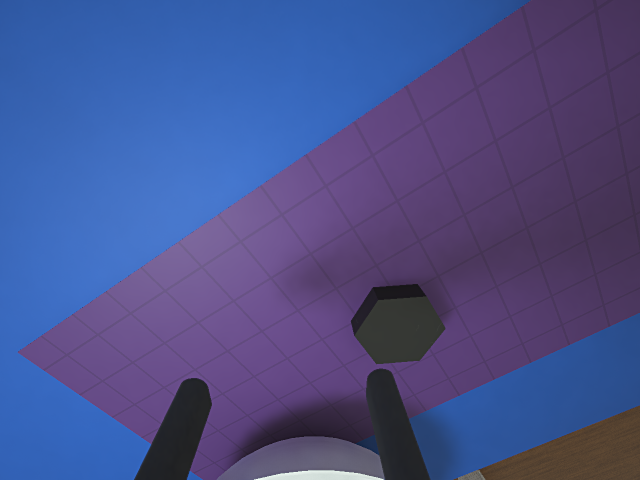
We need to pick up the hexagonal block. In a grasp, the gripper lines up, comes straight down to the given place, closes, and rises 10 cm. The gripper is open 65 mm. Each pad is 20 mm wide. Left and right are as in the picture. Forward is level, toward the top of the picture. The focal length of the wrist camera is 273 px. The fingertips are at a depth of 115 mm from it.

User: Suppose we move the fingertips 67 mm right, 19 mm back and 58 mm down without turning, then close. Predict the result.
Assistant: It's held firmly, and lifts cleanly.
